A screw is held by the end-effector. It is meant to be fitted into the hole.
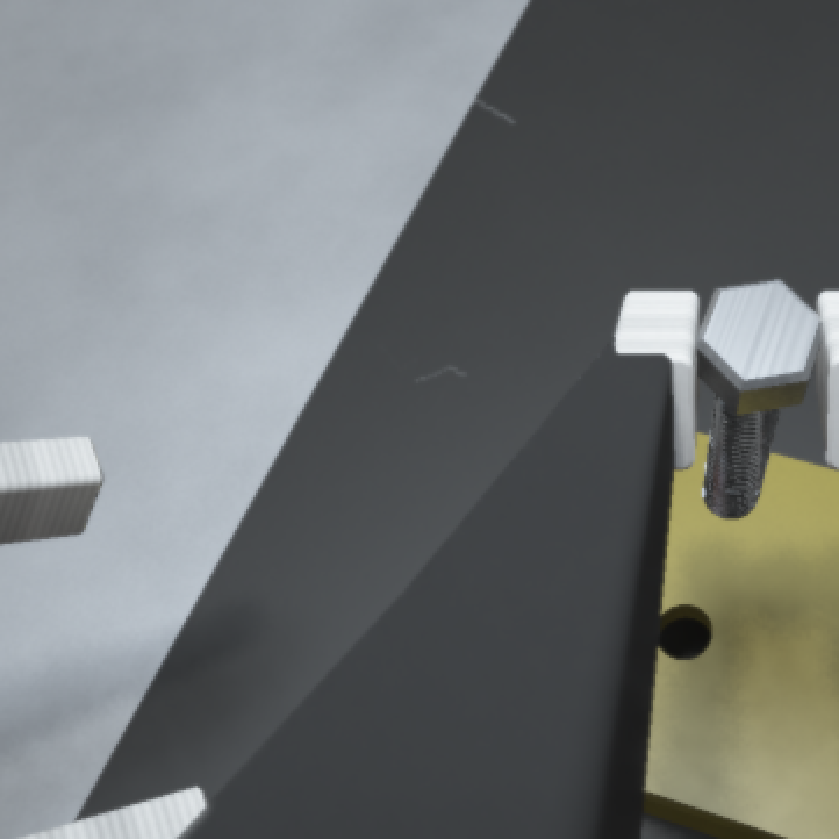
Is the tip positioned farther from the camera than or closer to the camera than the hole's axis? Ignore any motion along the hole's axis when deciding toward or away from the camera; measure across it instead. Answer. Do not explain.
Farther
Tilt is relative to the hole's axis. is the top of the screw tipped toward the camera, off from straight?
yes
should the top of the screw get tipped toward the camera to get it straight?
no
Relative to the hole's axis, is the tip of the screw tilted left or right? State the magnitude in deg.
4° left
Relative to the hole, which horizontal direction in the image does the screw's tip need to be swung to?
Right
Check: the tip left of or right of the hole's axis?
Right
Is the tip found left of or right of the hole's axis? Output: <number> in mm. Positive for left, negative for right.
-8.0
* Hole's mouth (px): (684, 631)
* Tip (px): (730, 493)
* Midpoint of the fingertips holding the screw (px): (757, 341)
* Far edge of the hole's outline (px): (683, 604)
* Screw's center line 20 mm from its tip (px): (742, 431)
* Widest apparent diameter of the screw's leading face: 56 px
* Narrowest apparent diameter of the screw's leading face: 52 px
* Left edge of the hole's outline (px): (655, 633)
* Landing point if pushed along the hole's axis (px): (731, 597)
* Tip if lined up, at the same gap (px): (673, 533)
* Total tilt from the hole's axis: 6°
